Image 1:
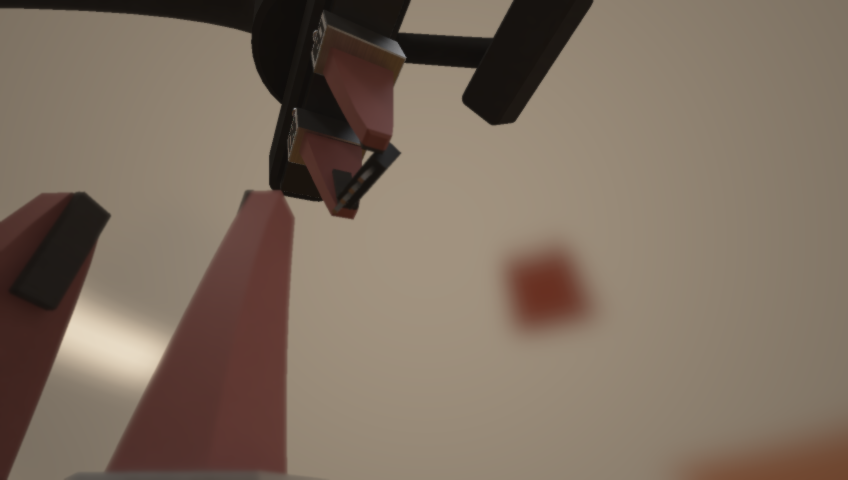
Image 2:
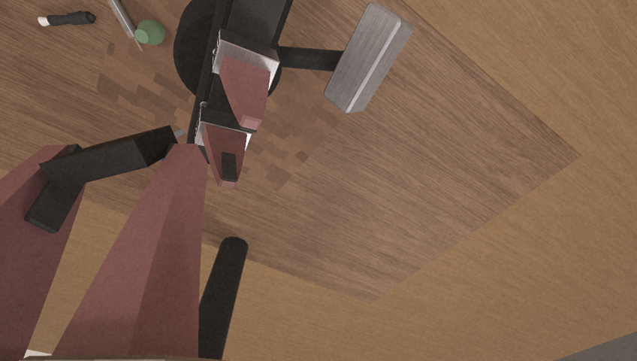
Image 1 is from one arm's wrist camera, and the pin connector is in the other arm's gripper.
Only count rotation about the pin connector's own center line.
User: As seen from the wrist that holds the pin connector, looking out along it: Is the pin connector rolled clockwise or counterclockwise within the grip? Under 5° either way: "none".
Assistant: counterclockwise
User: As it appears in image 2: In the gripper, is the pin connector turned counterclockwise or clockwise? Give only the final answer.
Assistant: counterclockwise
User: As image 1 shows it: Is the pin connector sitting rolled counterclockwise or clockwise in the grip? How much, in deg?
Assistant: 13.5° clockwise
